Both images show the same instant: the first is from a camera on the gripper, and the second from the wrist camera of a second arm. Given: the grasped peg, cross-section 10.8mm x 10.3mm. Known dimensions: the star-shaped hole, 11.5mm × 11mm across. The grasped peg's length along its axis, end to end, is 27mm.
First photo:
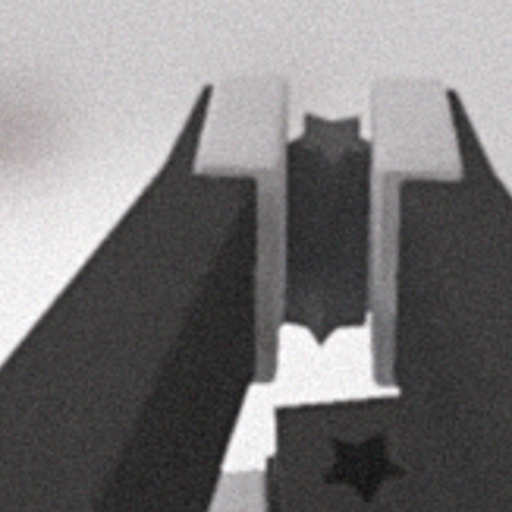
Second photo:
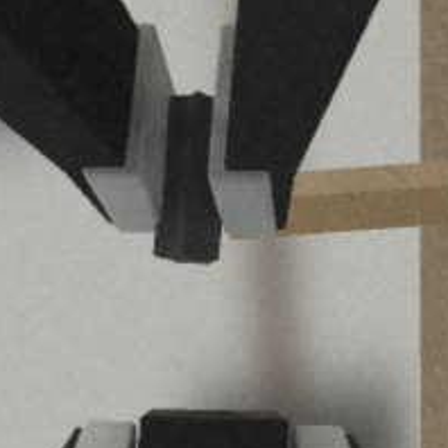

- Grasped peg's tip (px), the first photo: (321, 317)
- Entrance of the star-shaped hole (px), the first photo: (363, 463)
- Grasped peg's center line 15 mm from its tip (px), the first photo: (327, 218)
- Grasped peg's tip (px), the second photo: (187, 261)
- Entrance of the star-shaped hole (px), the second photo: (214, 413)
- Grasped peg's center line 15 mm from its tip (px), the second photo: (195, 170)
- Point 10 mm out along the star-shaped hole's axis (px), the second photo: (215, 350)
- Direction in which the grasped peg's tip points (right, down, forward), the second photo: [-0.09, 0.99, -0.05]
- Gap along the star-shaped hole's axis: 24.5 mm
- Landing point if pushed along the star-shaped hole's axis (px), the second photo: (183, 412)
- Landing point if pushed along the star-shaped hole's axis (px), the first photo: (324, 461)

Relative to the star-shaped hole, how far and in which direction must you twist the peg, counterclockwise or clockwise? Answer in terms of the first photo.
Twist it 7° counterclockwise.

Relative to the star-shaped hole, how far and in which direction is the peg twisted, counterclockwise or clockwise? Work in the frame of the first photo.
It's twisted 7° clockwise.

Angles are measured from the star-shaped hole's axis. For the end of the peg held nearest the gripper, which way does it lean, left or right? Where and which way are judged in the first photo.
right

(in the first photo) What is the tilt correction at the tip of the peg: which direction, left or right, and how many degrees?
Right, 4°

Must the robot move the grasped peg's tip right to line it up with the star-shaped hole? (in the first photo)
Yes

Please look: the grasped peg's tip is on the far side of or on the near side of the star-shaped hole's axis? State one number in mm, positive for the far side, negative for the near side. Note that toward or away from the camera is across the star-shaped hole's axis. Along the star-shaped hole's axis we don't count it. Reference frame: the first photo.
0.3
